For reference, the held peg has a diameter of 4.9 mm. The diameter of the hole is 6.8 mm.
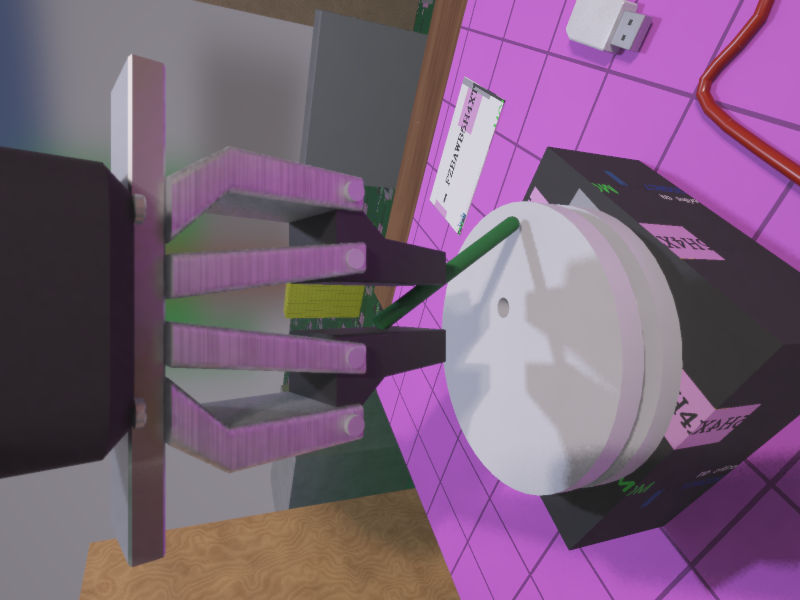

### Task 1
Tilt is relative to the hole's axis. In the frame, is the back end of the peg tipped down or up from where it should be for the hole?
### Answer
down
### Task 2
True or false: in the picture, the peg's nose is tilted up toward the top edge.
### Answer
True
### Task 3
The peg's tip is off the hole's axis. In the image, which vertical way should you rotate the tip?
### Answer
Down
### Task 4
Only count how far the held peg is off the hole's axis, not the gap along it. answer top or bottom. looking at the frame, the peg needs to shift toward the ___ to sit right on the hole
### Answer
bottom
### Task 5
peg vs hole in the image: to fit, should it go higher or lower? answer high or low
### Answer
low
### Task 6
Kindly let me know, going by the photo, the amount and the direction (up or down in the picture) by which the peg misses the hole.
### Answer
Up, 28.1 mm
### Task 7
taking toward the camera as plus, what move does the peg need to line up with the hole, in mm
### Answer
-7.6 mm
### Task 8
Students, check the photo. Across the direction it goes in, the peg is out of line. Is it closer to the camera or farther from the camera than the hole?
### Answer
Closer
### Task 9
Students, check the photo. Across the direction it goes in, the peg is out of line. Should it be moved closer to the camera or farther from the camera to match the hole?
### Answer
Farther
